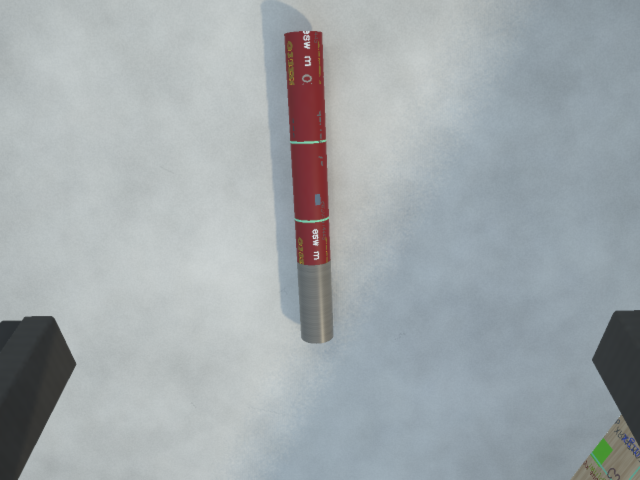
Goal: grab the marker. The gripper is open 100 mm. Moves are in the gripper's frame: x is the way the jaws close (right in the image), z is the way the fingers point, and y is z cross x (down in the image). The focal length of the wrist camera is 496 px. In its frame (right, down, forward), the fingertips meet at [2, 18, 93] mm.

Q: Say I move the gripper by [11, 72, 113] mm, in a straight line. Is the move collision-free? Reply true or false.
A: true
